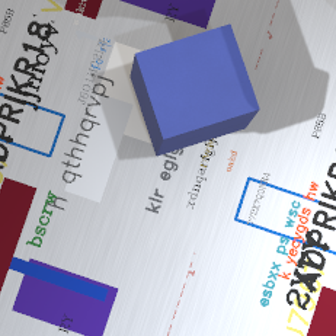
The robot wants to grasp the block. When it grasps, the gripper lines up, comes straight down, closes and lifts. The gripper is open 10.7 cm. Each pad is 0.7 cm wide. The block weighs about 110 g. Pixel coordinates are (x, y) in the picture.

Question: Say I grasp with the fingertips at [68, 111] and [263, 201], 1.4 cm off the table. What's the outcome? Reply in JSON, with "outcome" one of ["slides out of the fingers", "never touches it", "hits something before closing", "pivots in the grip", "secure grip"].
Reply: {"outcome": "slides out of the fingers"}
